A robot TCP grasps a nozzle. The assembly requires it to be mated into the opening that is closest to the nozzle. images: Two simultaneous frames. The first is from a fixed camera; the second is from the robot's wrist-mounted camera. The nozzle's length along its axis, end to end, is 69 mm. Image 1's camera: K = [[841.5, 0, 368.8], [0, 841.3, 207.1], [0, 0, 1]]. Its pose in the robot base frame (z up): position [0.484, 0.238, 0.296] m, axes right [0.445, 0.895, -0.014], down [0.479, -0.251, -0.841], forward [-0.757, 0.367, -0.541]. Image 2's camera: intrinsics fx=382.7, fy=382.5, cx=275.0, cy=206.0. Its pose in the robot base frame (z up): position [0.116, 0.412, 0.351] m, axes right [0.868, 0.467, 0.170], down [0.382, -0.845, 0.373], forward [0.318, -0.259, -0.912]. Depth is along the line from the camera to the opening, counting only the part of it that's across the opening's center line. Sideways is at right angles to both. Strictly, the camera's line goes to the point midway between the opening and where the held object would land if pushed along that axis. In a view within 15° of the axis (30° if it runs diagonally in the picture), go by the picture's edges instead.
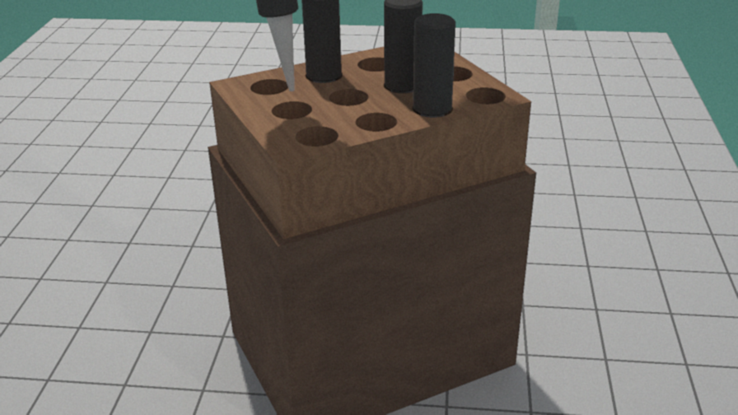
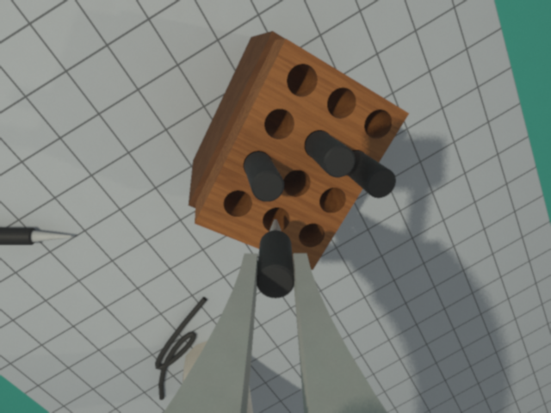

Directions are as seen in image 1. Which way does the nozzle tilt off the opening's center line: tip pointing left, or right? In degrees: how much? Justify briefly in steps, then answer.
Tip at [292, 90]
30 mm back along its center line: [279, 16]
If it were straight, that would be at [287, 19]
The difference has a component of 7.4 px left
At about 2.59 px/mm, that's 7.4 / 2.59 = 2.9 mm
Its rear end leans asin(2.9 / 30) = 6° that way, so its tip points right
Final answer: 6 deg right

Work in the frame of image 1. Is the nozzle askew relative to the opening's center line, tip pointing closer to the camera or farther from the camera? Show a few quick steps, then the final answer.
Tip at [292, 90]
30 mm back along its center line: [279, 16]
If it were straight, that would be at [287, 19]
The difference has a component of 4.0 px farther from the camera
At about 0.9 px/mm, that's 4.0 / 0.9 = 4.4 mm
Its rear end leans asin(4.4 / 30) = 8° that way, so its tip points closer to the camera
Final answer: closer

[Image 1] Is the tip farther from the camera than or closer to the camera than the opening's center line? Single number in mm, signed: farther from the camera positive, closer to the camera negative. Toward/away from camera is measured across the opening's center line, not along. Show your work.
Image 1: tip at [292, 90], opening at [291, 110]
Image 2: tip at [275, 220], opening at [276, 220]
Let g be the gap along the axis, d the offset away from image 1's camera, and s the offset to the right in image 1
s ≈ 0.6 mm
In image 1 it looks 7.8 mm out along the axis: 0.9 g + 0.44 d = 7.8
In image 2 it looks 0.3 mm out along the axis: 0.44 g - 0.84 d - 0.32 s = 0.3
Solving: g = 7.1 mm, d = 3.1 mm
Final answer: 3.1

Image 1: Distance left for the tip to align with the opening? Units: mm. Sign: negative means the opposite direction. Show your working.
Tip at [292, 90], opening at [291, 110]
Gap along the axis ≈ 7.1 mm
Pushed straight in, it lands at [293, 106]
Its miss has a component of 1.5 px right
Scale that way ≈ 2.46 px/mm
Offset = 1.5 / 2.46 = 0.6 mm
Final answer: 0.6
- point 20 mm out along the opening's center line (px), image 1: [288, 64]
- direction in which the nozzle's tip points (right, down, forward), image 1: [0.12, 0.90, 0.42]
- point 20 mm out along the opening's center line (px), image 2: [282, 234]
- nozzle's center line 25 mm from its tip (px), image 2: [275, 238]
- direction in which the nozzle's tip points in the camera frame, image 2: [0.00, -0.33, 0.94]
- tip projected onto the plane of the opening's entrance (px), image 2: [273, 216]
